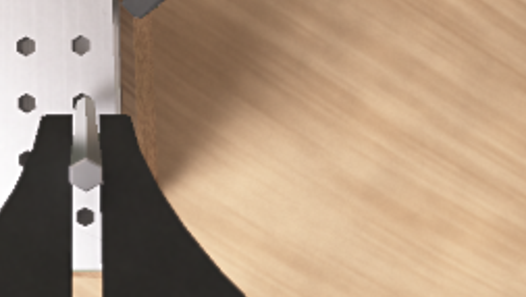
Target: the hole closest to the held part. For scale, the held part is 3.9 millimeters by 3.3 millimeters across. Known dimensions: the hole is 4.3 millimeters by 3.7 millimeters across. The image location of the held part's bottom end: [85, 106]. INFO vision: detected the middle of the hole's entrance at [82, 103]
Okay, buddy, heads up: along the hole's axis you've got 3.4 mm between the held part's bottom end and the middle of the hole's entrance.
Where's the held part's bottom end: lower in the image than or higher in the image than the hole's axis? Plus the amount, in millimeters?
0.4 mm lower
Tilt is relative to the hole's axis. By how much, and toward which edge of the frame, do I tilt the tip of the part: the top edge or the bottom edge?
5° toward the bottom edge
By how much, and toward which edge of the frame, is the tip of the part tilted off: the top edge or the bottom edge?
5° toward the top edge
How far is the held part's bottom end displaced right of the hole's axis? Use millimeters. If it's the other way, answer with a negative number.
1.2
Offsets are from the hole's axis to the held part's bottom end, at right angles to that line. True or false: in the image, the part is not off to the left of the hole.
True
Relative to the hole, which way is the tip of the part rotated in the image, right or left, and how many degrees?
Left, 8 degrees
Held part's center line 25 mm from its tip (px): [85, 126]
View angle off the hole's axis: 8°
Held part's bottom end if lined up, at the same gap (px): [79, 103]
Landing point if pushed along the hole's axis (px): [88, 105]
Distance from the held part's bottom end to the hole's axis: 1.3 mm
